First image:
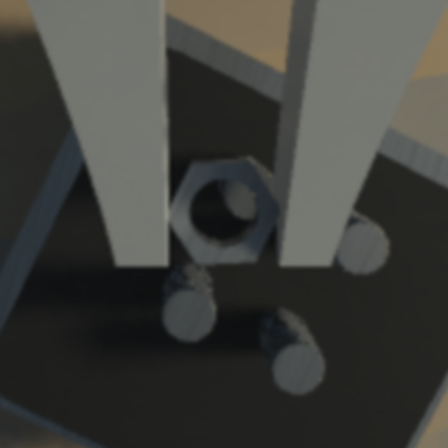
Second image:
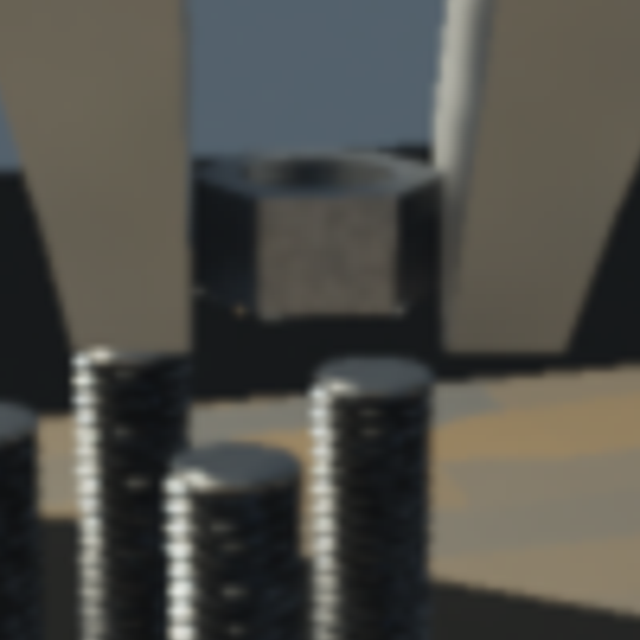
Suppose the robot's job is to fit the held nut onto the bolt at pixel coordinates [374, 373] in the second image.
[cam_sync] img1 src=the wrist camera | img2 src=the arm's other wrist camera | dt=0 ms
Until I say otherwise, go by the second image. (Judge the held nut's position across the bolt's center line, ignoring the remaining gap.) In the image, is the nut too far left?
Yes
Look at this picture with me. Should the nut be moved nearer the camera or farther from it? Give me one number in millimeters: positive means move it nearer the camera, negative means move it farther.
-16.8 mm
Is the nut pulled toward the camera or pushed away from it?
pulled
